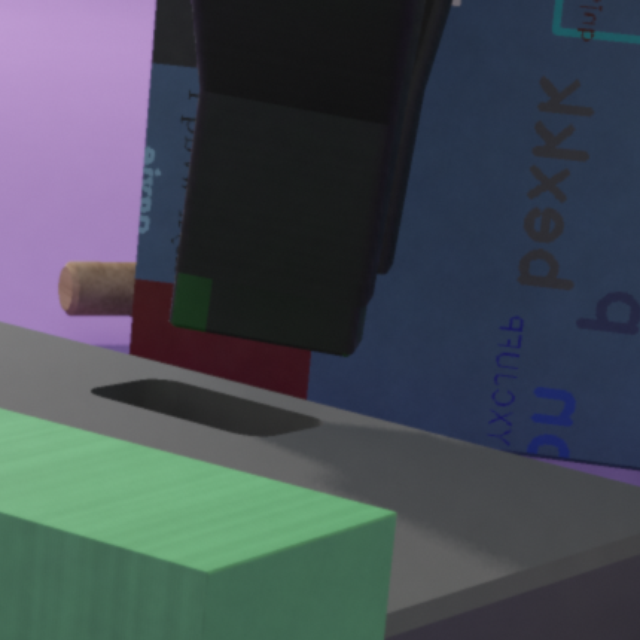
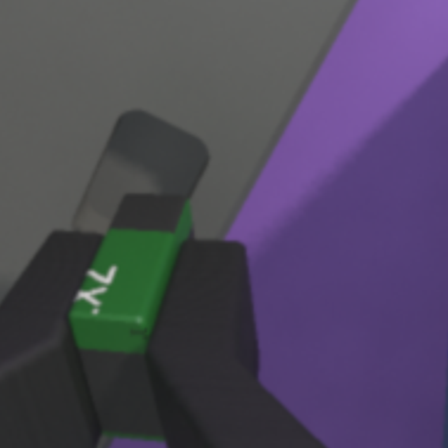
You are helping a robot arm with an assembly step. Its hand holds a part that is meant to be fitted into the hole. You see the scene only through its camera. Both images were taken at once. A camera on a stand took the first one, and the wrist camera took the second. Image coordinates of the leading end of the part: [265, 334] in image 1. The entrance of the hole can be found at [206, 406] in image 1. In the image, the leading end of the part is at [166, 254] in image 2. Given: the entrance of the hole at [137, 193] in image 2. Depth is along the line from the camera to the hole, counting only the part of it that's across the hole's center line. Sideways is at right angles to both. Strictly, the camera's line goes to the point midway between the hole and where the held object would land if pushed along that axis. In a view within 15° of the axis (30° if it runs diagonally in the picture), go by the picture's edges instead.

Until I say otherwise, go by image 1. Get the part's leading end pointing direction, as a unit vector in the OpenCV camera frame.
[-0.14, 0.95, 0.27]
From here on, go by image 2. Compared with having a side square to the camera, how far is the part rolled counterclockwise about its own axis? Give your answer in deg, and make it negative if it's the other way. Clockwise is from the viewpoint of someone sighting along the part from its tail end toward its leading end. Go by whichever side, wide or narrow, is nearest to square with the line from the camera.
+23
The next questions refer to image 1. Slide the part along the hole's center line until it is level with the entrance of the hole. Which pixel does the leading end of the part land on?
[259, 402]
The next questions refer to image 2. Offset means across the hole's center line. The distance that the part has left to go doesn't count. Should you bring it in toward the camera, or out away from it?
In toward the camera
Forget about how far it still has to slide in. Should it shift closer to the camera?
Yes
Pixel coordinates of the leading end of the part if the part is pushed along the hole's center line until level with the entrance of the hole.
[176, 225]
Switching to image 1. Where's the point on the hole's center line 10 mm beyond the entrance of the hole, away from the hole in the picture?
[213, 313]
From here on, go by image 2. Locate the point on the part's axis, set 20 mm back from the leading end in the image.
[130, 356]
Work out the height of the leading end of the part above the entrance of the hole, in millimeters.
7.5 mm
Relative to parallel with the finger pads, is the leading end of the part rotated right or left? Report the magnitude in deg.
Left, 1°
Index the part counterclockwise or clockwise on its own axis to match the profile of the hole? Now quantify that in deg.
Clockwise, 29°
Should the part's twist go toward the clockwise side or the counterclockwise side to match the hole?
clockwise
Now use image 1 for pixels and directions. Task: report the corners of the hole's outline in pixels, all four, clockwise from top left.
[77, 390], [159, 376], [336, 422], [256, 439]
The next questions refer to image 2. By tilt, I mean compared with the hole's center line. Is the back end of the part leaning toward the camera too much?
No
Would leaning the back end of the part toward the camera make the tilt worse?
No
